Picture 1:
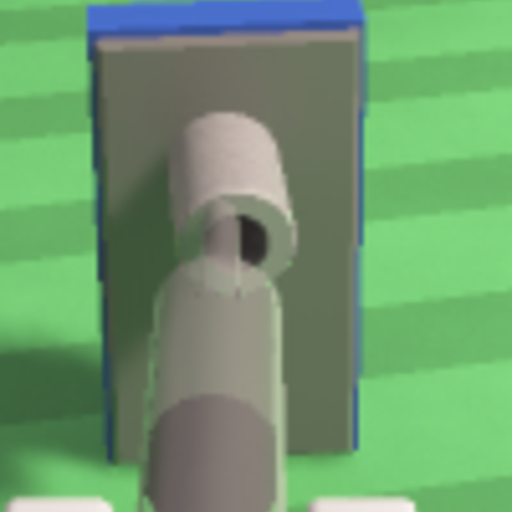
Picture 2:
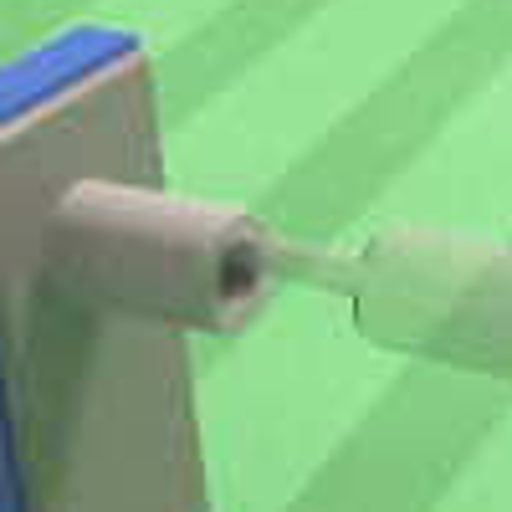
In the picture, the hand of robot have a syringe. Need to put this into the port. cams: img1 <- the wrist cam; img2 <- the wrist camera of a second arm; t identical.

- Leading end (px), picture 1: (220, 214)
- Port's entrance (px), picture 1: (236, 244)
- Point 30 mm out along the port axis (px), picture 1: (257, 379)
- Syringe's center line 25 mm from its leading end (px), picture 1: (217, 322)
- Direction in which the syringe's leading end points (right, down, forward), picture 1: [0.02, -0.40, 0.92]
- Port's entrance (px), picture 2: (239, 273)
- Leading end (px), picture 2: (230, 245)
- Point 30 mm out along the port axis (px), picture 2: (462, 318)
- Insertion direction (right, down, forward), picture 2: [-0.91, -0.23, 0.36]
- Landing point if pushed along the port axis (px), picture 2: (225, 244)
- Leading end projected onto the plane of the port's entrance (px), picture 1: (220, 212)

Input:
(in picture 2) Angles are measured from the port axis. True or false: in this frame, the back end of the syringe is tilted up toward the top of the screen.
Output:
False

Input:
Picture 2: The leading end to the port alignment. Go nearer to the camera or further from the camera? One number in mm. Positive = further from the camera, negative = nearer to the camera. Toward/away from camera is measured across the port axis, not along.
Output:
+4.0

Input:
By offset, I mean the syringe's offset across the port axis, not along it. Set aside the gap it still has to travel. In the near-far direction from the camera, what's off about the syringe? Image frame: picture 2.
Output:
It's too near the camera.

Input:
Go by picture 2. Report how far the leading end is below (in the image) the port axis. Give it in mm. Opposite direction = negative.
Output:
-3.1

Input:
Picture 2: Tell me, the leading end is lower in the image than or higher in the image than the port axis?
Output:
Higher

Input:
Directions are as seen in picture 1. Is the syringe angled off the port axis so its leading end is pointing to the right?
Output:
Yes

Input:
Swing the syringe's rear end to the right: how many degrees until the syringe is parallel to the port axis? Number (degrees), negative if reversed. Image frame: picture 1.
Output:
+5
